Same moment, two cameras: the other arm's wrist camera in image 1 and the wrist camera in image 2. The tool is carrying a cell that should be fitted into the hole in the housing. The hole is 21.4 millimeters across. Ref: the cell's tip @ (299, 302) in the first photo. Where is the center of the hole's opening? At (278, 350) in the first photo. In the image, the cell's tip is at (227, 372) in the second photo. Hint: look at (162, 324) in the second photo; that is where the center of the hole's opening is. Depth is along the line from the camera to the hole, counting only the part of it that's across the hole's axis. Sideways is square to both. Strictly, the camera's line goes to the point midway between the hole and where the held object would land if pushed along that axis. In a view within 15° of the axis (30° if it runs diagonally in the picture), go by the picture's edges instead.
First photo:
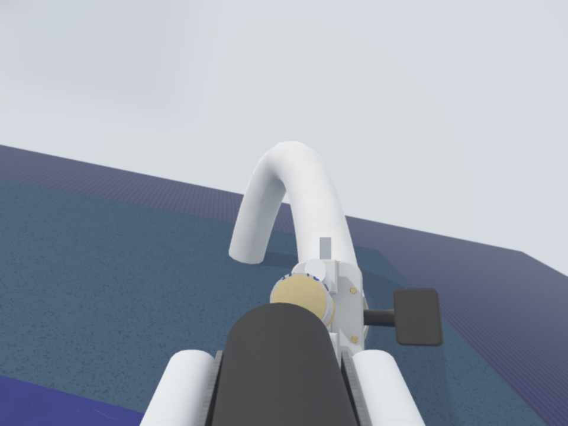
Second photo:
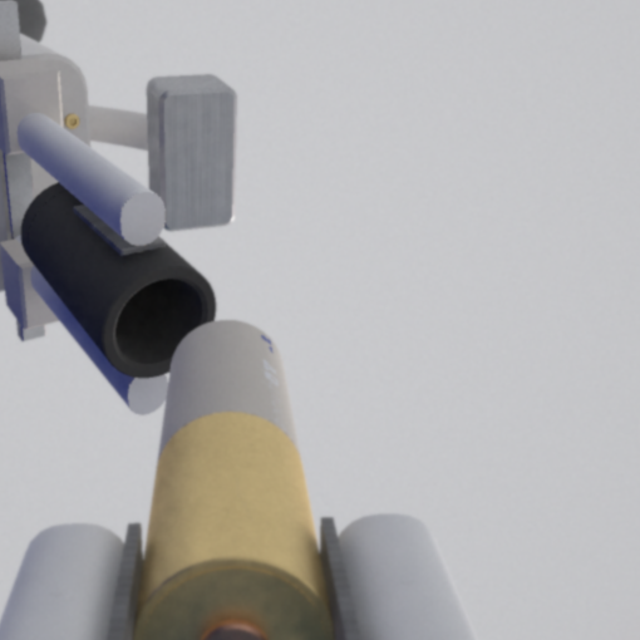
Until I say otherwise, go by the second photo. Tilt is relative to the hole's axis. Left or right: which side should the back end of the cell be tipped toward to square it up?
Right
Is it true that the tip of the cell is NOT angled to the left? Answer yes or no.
yes
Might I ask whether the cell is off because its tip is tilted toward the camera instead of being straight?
No
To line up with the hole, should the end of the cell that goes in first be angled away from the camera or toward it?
toward
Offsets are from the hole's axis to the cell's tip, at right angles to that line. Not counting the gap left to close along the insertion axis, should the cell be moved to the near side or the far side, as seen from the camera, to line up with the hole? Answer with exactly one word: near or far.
far
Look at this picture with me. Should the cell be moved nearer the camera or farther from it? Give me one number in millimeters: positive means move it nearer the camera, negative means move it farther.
-8.2 mm
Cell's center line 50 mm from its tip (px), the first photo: (311, 307)
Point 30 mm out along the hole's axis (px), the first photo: (275, 299)
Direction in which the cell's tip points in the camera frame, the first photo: [-0.16, -0.28, -0.95]
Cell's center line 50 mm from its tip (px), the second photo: (231, 532)
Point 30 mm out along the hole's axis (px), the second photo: (230, 397)
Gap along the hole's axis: 32.5 mm
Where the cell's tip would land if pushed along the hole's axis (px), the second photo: (151, 294)
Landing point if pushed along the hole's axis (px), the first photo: (309, 358)
